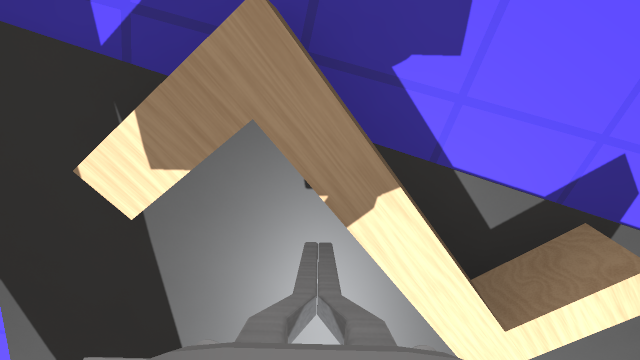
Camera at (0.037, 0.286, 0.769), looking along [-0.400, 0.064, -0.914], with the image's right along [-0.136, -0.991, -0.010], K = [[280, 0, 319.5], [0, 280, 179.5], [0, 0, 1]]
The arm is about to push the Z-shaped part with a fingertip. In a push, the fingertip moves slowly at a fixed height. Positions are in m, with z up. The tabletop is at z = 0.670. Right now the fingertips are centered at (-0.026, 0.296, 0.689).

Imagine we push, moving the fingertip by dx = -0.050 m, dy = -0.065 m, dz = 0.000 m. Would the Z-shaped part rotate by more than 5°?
Yes

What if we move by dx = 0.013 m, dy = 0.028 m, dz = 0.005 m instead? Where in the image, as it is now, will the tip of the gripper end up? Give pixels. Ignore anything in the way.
(225, 239)
